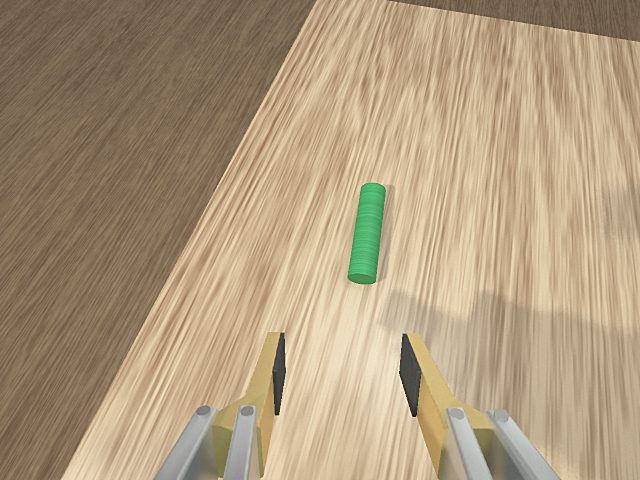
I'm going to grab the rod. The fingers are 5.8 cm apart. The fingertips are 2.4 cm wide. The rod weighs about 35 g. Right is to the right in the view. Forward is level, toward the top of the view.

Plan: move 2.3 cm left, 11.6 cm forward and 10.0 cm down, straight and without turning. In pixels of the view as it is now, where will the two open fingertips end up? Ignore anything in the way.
(276, 238) and (340, 238)

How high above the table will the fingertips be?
-0.1 cm

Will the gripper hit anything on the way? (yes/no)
yes

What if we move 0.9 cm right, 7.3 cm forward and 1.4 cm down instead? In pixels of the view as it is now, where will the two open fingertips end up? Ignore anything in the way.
(306, 236) and (397, 236)

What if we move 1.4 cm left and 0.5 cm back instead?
(256, 363) and (373, 364)
